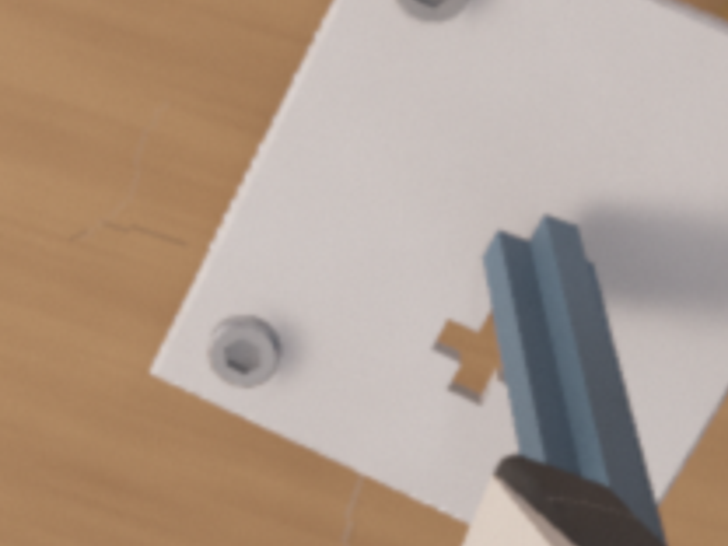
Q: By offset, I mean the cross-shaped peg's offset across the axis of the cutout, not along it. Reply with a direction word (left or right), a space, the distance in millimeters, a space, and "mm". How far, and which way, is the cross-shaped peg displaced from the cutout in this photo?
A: right 3.7 mm
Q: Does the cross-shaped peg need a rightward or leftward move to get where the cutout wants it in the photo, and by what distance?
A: Leftward, 3.7 mm
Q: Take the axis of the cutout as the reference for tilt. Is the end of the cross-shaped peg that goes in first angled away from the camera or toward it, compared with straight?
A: toward
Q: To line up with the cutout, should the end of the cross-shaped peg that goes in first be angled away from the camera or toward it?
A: away
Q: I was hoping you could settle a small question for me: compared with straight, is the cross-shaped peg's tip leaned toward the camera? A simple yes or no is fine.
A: Yes
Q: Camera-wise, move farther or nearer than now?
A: Farther
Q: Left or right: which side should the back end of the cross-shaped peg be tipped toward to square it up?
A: Left
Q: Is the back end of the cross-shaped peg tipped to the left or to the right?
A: right
